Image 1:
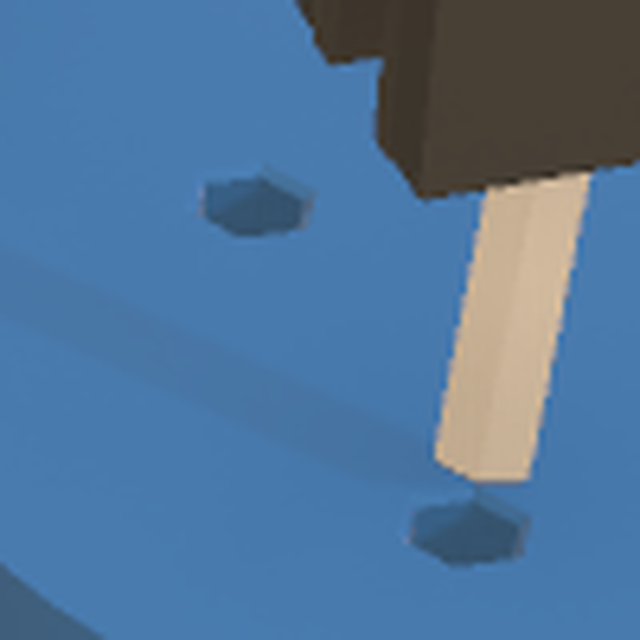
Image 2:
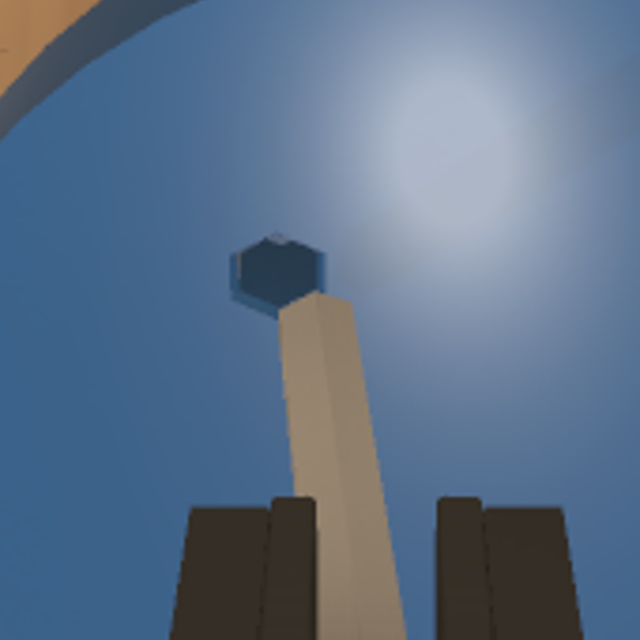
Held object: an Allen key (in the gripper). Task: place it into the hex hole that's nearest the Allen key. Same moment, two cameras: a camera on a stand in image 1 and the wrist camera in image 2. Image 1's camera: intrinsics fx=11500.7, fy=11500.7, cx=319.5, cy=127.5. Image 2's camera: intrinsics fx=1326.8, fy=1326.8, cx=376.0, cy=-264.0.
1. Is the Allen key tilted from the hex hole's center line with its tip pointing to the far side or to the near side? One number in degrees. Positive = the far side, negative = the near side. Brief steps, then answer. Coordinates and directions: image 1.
Tip at (482, 462)
10 mm back along its center line: (516, 290)
If it were straight, that would be at (503, 302)
The difference has a component of 16.4 px to the far side
At about 10.92 px/mm, that's 16.4 / 10.92 = 1.5 mm
Its back end leans asin(1.5 / 10) = 9° that way, so its tip points to the near side
=> -9
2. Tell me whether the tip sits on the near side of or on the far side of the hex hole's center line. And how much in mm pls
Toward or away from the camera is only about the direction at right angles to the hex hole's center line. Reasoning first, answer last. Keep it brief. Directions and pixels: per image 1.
Image 1: tip at (482, 462), hex hole at (464, 526)
Image 2: tip at (314, 317), hex hole at (277, 276)
Let g be the gap along the axis, d the offset away from image 1's camera, and s the offset to the right in image 1
s ≈ 0.5 mm
In image 1 it looks 3.4 mm out along the axis: 0.82 g + 0.57 d = 3.4
In image 2 it looks 2.6 mm across the axis (right is positive): 0.92 d - 0.4 s = 2.6
Solving: g = 2.0 mm, d = 3.0 mm
=> Far side, 3.0 mm
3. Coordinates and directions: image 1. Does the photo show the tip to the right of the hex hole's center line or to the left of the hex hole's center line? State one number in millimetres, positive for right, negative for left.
0.5
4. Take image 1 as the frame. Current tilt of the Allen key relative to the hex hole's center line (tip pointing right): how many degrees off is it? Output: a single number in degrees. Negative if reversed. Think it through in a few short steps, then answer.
Tip at (482, 462)
10 mm back along its center line: (516, 290)
If it were straight, that would be at (503, 302)
The difference has a component of 11.3 px right
At about 19.6 px/mm, that's 11.3 / 19.6 = 0.6 mm
Its back end leans asin(0.6 / 10) = 3° that way, so its tip points left
=> -3
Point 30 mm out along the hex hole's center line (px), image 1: (529, 38)
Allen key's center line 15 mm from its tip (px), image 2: (343, 530)
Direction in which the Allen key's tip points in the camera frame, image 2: [-0.15, -0.44, 0.89]
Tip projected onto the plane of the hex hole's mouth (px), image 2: (314, 296)
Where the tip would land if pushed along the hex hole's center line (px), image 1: (478, 493)
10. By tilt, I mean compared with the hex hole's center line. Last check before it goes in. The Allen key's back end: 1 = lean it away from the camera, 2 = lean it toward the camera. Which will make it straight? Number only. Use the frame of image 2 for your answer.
2
